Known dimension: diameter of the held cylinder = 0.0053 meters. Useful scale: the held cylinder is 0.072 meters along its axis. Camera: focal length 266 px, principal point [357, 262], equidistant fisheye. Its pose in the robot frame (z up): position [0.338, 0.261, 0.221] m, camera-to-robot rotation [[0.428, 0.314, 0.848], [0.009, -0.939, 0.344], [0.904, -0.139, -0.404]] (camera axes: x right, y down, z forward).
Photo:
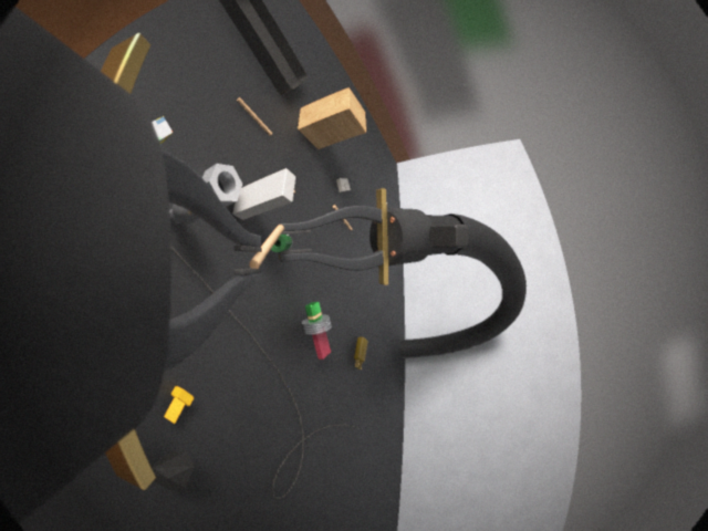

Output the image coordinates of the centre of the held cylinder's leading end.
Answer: [280, 228]

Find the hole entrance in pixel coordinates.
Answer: [277, 243]

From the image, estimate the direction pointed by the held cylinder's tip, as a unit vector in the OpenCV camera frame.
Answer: [-0.08, -0.38, 0.92]

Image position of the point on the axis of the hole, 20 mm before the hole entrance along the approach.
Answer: [270, 244]

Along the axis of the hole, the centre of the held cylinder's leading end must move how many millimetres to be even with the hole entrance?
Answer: Hard to tell at this size: roughly 0 to 19 mm. A closer look would settle it.

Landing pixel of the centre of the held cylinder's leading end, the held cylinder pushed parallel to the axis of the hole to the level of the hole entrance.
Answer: [281, 228]

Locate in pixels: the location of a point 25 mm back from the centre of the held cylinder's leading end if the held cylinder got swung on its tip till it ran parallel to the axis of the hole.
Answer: [271, 227]

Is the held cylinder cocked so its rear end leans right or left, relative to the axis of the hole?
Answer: right

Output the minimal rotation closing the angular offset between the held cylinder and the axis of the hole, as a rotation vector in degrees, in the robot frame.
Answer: [-6, -2, -14]

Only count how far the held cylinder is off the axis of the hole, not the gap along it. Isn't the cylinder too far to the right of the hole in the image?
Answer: Yes

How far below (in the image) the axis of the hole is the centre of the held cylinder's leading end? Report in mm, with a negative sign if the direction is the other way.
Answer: -12.0

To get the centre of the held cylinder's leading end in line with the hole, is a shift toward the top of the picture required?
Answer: no

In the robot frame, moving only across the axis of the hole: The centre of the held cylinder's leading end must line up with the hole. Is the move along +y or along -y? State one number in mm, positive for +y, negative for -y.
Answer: -10.8

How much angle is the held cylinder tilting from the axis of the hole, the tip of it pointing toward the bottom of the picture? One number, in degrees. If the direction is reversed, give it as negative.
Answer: -16

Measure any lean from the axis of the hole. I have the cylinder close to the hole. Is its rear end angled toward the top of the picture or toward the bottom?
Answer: Bottom

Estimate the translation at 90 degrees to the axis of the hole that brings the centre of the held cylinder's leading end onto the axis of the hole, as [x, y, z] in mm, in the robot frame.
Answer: [3.1, -10.8, -5.7]

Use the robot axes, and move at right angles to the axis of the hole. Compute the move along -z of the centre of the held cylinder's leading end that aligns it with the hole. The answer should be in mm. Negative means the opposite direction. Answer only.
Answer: 5.7
